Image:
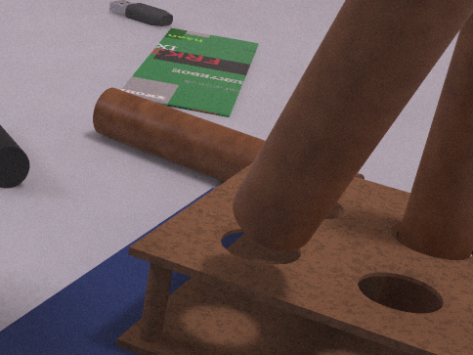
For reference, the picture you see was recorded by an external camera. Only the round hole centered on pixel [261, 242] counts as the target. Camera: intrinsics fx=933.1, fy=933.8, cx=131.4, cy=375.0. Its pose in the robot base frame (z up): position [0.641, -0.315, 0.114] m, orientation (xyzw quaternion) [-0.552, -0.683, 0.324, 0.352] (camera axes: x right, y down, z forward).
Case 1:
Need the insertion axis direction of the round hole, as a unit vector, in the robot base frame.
[0.00, 0.00, -1.00]
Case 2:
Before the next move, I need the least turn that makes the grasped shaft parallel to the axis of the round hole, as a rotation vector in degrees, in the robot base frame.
[14, -24, 0]
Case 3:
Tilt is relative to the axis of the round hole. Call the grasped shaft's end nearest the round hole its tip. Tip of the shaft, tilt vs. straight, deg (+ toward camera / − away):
-24°
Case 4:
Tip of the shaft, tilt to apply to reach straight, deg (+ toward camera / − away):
24°
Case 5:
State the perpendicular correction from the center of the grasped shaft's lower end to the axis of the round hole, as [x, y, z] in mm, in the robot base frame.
[-16.5, -0.1, 0.0]
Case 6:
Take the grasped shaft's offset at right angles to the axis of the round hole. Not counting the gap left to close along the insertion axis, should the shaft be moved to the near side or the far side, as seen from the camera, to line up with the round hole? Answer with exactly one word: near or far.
far
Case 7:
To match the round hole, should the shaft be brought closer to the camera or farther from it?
Farther
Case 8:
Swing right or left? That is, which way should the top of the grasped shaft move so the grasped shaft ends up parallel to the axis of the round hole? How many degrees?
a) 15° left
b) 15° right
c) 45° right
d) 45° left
a
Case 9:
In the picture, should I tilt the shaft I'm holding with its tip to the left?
No
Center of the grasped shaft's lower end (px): [273, 215]
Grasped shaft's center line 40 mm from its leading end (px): [373, 58]
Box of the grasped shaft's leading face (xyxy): [232, 181, 313, 250]
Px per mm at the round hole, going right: 4.6
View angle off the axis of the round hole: 67°
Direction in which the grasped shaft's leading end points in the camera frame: [-0.27, 0.48, 0.83]
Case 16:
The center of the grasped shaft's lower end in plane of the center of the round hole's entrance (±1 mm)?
No
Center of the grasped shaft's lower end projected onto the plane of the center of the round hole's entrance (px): [260, 275]
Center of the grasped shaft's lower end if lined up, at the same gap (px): [274, 185]
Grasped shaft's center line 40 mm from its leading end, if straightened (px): [320, 1]
